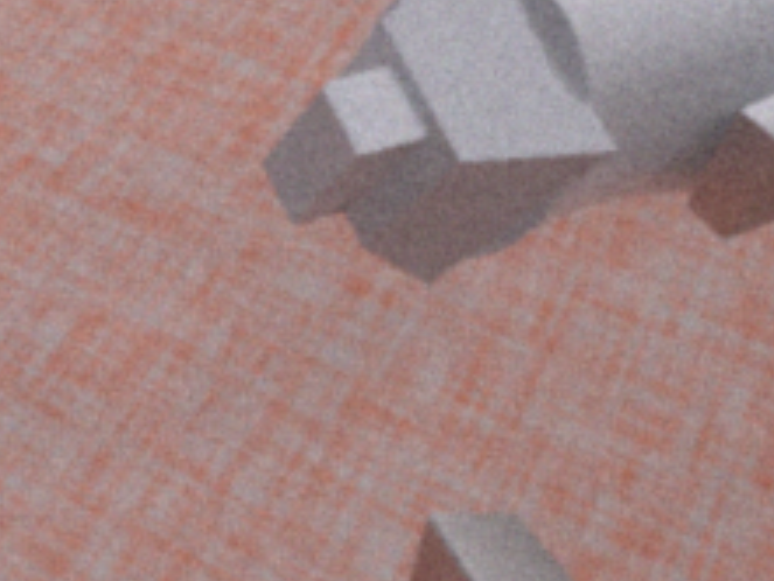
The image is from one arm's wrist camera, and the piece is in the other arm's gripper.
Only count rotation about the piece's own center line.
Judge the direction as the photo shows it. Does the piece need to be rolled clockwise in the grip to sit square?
No
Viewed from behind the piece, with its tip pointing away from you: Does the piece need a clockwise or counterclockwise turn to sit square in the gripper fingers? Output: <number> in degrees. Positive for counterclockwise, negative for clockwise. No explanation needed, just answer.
-18
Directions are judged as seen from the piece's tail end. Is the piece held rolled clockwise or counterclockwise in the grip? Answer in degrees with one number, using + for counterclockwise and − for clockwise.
18
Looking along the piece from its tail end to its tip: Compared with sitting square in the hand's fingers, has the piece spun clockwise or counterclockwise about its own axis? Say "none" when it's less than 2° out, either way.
Counterclockwise
